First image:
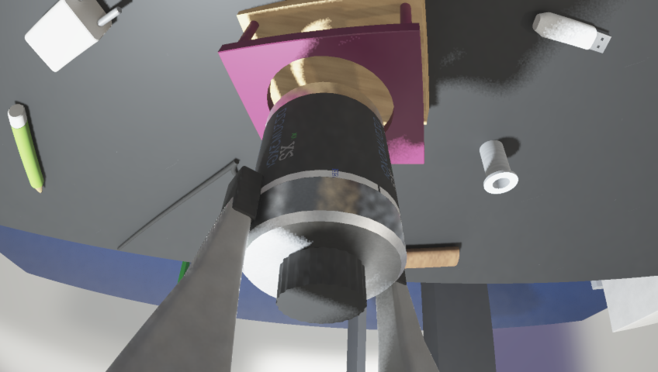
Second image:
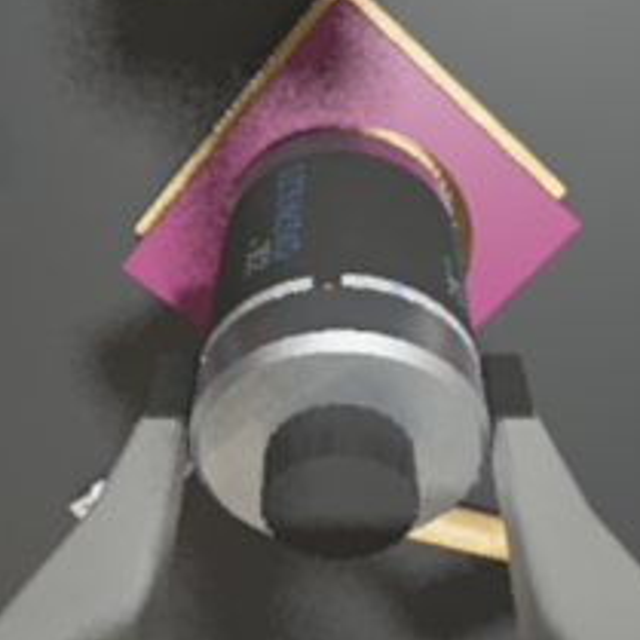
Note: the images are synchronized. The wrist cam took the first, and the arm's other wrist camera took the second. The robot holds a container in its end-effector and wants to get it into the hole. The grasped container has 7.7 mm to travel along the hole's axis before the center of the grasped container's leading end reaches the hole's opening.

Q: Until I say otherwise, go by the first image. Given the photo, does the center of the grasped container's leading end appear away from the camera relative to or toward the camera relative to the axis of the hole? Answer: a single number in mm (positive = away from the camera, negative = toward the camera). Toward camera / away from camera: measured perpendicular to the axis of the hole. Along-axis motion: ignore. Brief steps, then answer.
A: The first image: leading end at (324, 131), hole at (329, 108)
The second image: leading end at (339, 232), hole at (354, 248)
Let g be the gap along the axis, d the offset away from the first image's camera, and s the offset to the right in the first image
s ≈ 0.3 mm
In the first image it looks 10.7 mm out along the axis: 0.7 g + 0.72 d = 10.7
In the second image it looks -3.8 mm out along the axis: 0.32 g - 0.86 d + 0.4 s = -3.8
Solving: g = 7.7 mm, d = 7.4 mm
Final answer: +7.4
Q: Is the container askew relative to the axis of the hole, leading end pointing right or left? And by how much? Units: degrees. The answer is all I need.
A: left, 7 deg
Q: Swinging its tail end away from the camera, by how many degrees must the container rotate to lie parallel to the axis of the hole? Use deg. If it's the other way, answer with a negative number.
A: +13
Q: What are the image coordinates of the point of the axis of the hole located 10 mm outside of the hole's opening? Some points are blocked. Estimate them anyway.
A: (325, 124)
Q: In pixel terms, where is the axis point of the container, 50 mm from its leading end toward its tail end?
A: (323, 214)
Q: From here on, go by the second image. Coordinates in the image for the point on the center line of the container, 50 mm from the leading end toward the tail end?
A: (339, 370)
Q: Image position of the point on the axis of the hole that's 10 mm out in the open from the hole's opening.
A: (355, 261)
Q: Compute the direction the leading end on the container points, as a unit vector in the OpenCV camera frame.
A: [0.00, -0.67, 0.74]
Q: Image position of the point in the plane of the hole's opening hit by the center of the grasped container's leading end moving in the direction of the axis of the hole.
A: (339, 222)
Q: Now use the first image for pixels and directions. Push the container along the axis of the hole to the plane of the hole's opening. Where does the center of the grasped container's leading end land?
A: (327, 119)
